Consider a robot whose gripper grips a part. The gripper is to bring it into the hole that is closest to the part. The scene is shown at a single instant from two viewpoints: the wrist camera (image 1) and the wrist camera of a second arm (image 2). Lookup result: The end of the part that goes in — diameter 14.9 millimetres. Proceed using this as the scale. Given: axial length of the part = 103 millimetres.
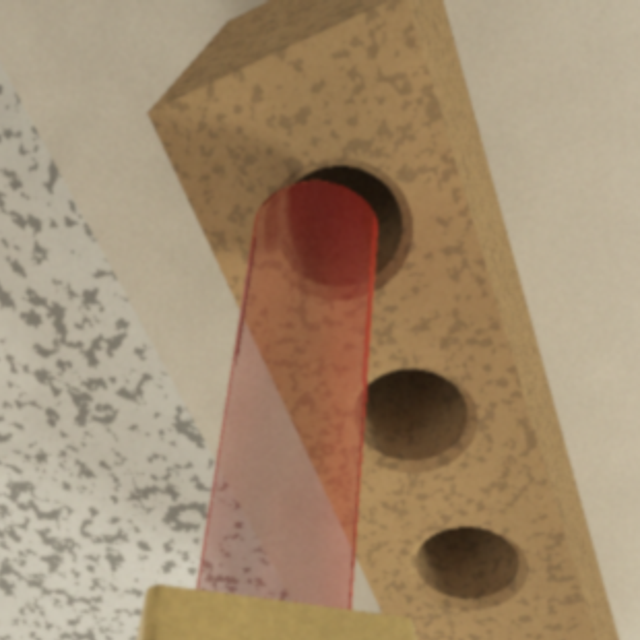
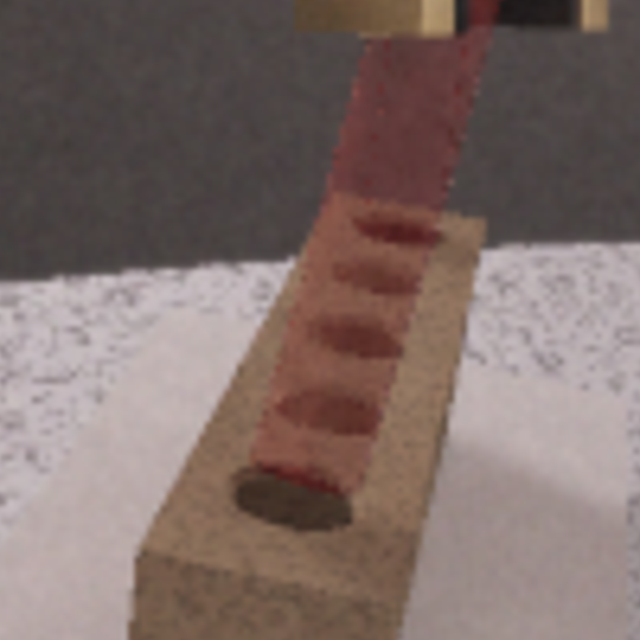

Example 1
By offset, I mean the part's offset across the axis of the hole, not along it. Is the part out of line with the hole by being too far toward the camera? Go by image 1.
Yes

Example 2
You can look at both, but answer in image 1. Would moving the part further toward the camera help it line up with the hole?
No

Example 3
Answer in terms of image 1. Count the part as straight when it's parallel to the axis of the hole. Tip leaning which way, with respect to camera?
Toward the camera.

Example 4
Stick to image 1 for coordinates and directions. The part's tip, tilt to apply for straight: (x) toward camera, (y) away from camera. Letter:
y

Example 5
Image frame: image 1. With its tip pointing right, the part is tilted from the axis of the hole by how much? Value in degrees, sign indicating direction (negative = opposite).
-7.4

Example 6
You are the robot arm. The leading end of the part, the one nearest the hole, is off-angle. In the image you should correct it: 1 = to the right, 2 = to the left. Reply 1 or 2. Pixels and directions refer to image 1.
1
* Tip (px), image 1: (315, 224)
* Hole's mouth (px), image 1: (337, 233)
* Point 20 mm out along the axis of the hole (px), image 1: (317, 307)
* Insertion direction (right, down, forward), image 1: [0.23, -0.63, 0.74]
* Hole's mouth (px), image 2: (295, 495)
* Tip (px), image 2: (303, 479)
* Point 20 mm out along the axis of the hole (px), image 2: (316, 357)
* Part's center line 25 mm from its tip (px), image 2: (357, 294)
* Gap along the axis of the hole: 4.2 mm
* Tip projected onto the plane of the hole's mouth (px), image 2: (298, 508)
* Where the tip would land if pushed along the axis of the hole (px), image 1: (320, 211)

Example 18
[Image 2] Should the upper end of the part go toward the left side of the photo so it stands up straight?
Yes

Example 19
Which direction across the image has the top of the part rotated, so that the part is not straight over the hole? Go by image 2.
Right
